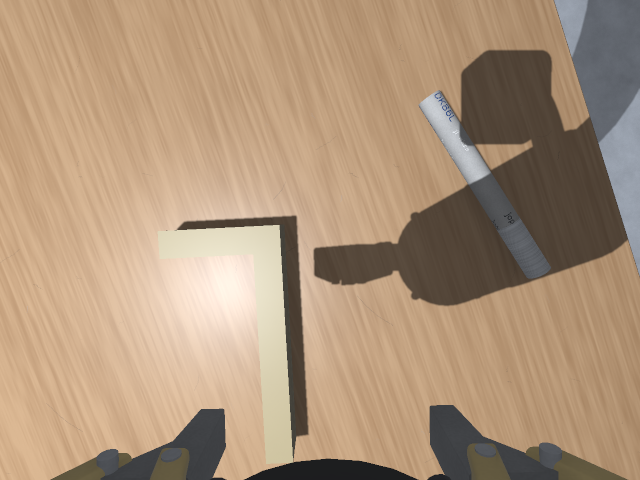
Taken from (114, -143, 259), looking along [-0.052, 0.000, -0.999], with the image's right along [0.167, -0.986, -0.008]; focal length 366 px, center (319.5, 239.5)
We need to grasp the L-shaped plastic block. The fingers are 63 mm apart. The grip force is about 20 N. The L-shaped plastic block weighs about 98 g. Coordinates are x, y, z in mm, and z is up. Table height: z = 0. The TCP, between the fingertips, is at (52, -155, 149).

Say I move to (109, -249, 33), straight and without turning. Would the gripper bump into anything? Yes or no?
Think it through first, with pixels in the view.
Path of the gripper's tip: (327, 427) to (490, 257)
Height above the table: 149 mm to 33 mm
Nothing is in the way.
Answer: No
